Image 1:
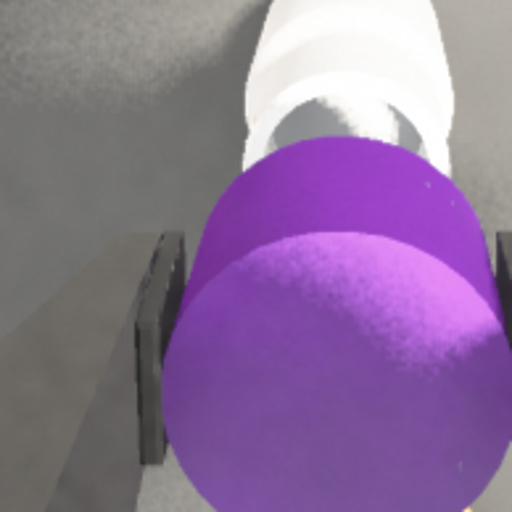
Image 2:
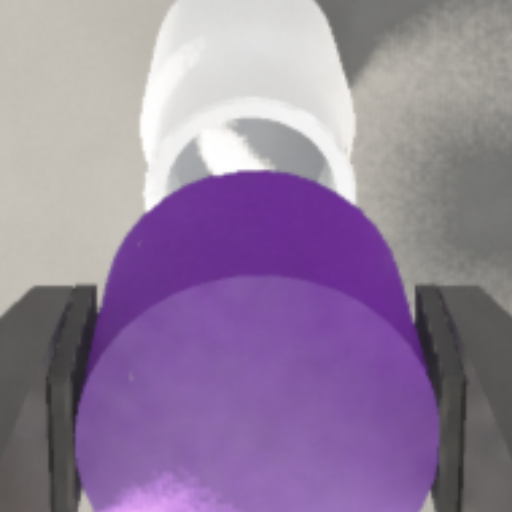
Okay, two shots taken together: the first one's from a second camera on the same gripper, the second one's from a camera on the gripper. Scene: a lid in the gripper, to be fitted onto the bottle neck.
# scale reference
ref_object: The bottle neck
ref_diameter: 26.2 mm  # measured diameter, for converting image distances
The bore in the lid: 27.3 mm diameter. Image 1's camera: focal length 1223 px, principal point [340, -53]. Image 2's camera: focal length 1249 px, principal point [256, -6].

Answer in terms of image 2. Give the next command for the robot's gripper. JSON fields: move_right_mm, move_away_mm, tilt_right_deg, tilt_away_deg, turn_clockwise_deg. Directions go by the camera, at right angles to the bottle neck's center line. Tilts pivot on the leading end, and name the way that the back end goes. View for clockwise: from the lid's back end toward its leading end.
{"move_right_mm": 0.1, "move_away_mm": -0.1, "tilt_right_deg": 0, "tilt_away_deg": 0, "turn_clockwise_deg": 0}
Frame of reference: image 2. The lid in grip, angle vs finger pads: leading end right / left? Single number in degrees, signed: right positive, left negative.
-1
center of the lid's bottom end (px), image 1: [343, 273]
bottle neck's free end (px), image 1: [346, 172]
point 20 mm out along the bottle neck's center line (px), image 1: [343, 240]
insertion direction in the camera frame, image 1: [0.02, -0.19, 0.98]
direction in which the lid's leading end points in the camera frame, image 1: [0.02, -0.19, 0.98]
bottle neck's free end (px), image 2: [250, 199]
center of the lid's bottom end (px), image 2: [253, 309]
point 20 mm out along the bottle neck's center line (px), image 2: [253, 272]
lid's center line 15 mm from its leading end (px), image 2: [256, 389]
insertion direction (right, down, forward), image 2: [-0.02, -0.23, 0.97]
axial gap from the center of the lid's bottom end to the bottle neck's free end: 28.1 mm
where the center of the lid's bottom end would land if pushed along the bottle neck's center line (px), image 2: [249, 200]
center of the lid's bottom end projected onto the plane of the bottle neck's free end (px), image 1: [346, 172]
